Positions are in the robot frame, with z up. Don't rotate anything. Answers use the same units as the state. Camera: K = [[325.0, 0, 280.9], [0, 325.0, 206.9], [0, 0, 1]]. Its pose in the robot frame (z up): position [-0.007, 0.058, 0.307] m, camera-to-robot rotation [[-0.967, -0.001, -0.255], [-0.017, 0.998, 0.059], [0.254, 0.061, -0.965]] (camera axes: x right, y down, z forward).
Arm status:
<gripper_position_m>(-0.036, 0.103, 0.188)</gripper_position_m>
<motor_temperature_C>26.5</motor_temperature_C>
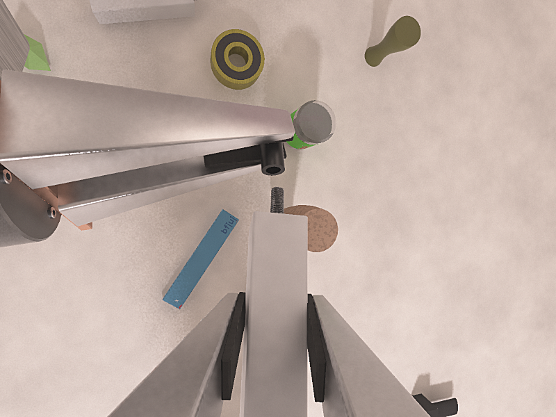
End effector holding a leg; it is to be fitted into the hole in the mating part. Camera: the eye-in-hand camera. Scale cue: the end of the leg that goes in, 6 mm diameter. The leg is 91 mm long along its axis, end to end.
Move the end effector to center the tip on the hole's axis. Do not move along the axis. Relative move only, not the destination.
(0.001, 0.000, 0.000)
